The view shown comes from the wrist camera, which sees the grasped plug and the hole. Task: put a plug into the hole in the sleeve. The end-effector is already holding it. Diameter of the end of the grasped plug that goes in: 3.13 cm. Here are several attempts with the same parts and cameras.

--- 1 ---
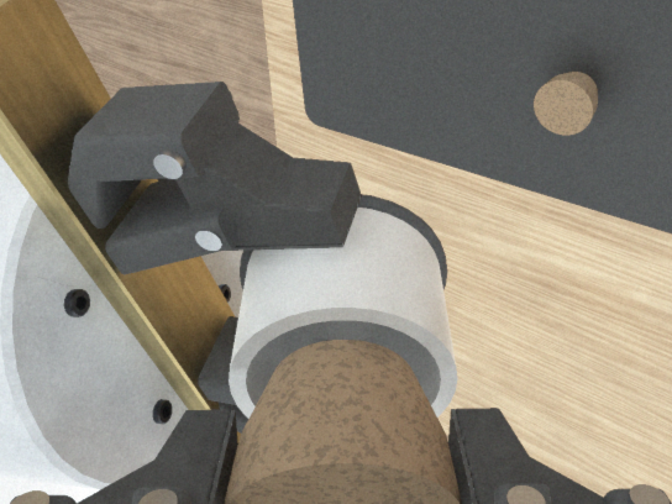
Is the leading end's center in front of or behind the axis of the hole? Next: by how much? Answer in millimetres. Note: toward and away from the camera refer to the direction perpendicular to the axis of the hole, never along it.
0 mm
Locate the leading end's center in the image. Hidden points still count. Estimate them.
[343, 386]

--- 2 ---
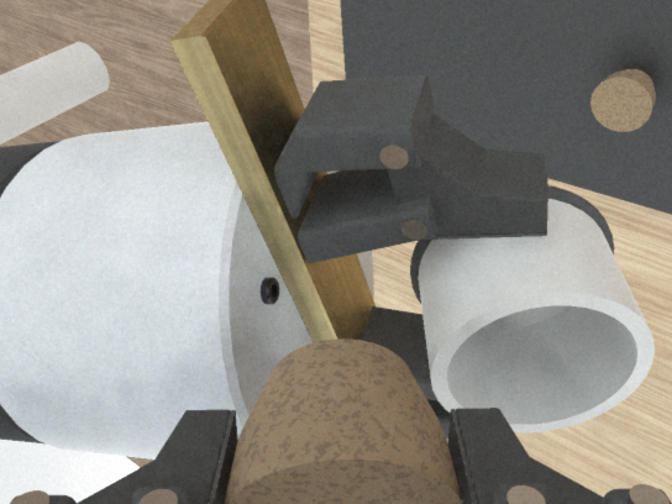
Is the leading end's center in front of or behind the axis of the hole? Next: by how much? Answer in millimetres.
In front, 6 mm
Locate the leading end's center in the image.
[340, 387]

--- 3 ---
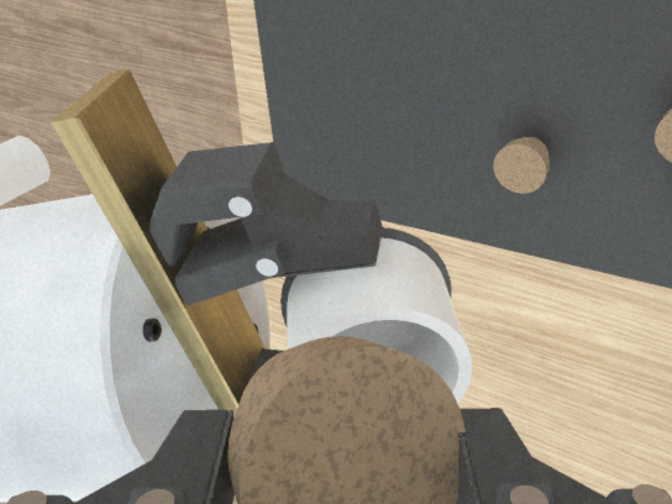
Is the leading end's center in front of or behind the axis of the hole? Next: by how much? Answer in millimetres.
In front, 13 mm
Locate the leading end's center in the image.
[306, 414]

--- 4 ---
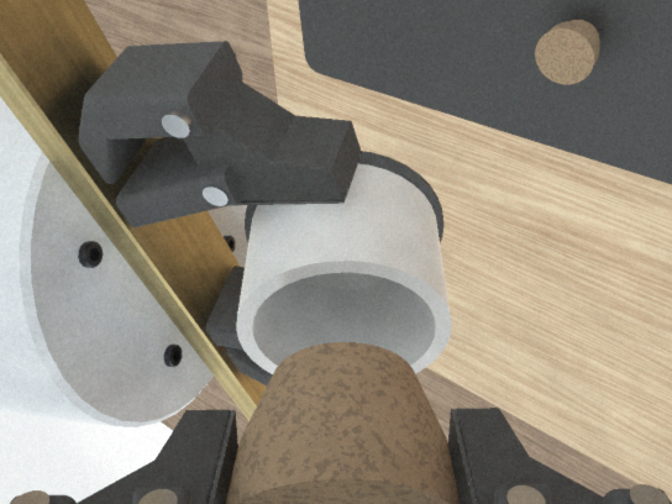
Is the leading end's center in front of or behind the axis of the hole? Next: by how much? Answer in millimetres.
0 mm
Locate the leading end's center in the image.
[344, 384]

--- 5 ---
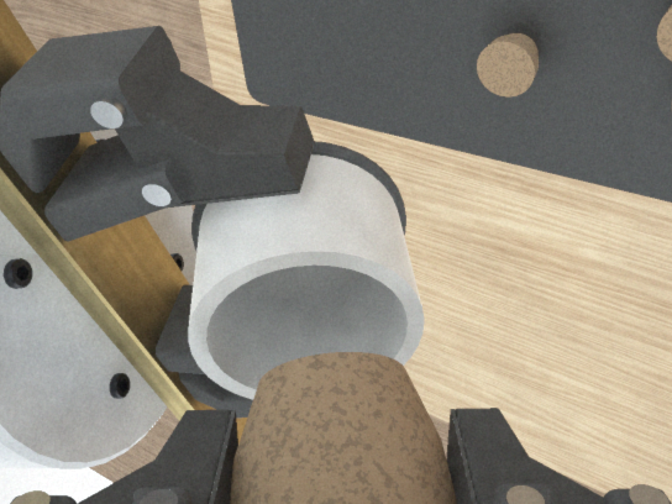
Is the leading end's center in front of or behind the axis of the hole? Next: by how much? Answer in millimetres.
Behind, 6 mm
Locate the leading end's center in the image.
[333, 381]

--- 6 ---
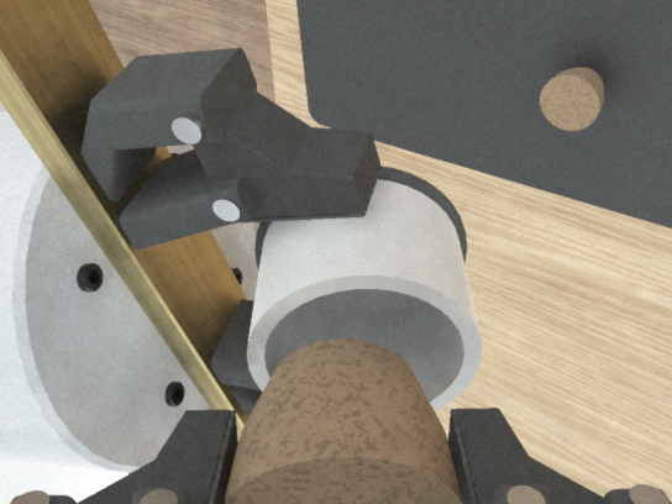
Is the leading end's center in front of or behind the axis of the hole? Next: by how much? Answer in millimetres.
Behind, 6 mm
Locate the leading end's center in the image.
[343, 387]

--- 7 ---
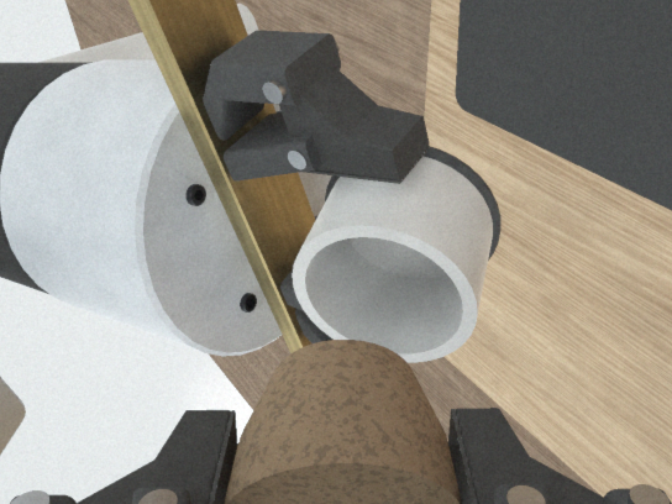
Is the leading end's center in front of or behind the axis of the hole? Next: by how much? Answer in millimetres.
In front, 4 mm
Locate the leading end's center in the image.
[343, 386]

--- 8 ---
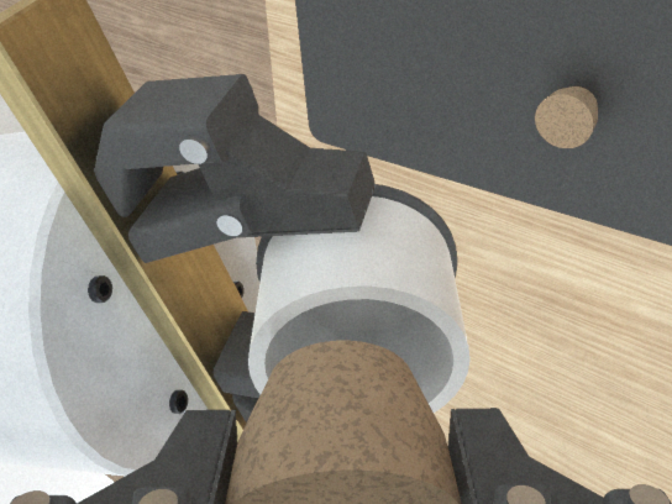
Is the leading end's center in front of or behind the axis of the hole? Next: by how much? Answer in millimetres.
0 mm
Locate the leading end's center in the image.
[341, 385]
